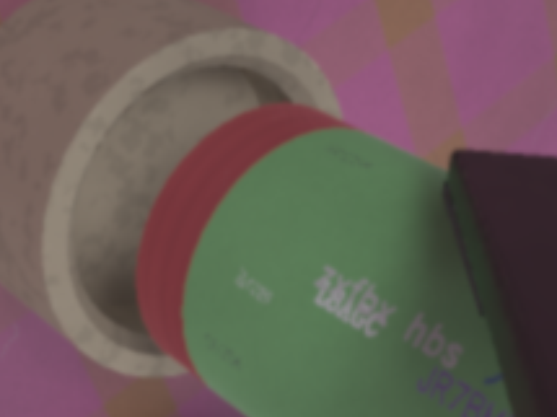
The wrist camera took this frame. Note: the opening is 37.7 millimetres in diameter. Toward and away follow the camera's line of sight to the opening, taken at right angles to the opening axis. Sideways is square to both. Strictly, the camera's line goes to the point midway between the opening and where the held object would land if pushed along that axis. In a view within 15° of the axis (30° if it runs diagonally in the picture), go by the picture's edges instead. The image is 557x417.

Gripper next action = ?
It's lined up and straight, so slide it straight in.
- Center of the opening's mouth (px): [206, 209]
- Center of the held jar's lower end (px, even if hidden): [247, 234]
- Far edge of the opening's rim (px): [291, 262]
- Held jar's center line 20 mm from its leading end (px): [352, 299]
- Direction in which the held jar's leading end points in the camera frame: [-0.59, -0.35, 0.73]
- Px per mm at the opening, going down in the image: 7.7
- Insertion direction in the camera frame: [-0.59, -0.35, 0.73]
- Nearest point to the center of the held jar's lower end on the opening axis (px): [249, 236]
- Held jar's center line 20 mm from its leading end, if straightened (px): [352, 299]
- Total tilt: 0°
